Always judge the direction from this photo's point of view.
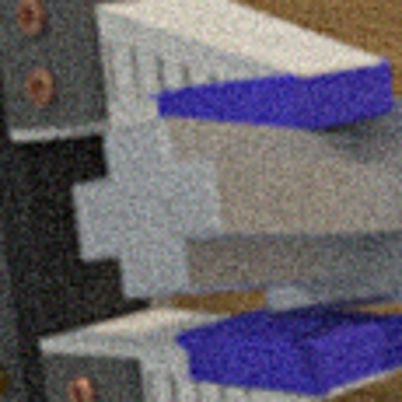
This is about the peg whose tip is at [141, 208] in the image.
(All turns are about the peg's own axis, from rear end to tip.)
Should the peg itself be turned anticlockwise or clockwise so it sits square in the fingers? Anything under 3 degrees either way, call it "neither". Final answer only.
Clockwise
